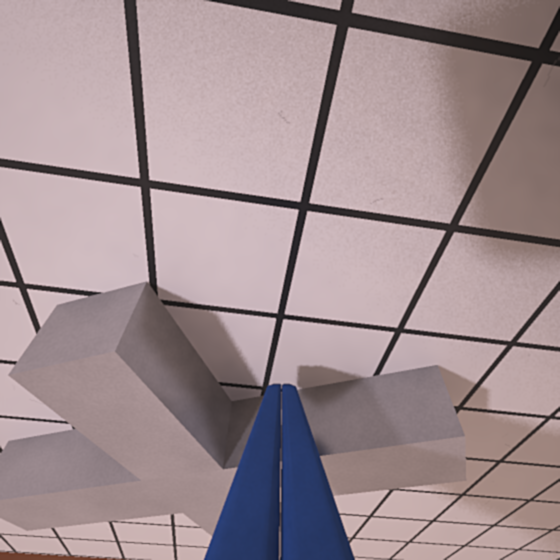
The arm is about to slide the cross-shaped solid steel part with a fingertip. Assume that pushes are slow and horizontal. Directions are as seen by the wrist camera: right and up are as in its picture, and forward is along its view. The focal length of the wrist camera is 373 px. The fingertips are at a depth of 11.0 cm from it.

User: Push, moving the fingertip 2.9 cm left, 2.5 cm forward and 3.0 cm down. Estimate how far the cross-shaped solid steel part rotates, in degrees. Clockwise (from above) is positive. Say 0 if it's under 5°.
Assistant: 0
